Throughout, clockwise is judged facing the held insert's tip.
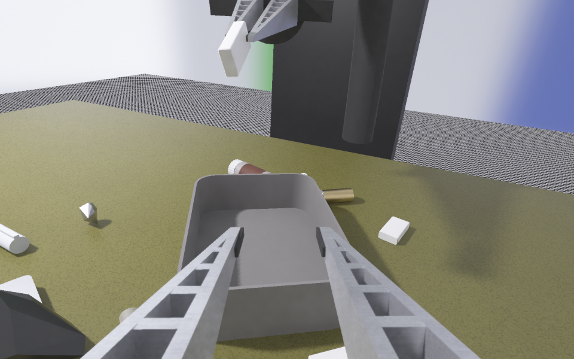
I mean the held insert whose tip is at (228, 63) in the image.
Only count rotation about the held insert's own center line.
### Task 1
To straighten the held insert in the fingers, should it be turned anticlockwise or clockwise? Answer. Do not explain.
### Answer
Clockwise
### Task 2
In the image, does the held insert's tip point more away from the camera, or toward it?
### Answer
Toward
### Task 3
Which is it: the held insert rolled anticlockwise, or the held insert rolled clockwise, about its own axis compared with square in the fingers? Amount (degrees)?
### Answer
8° anticlockwise
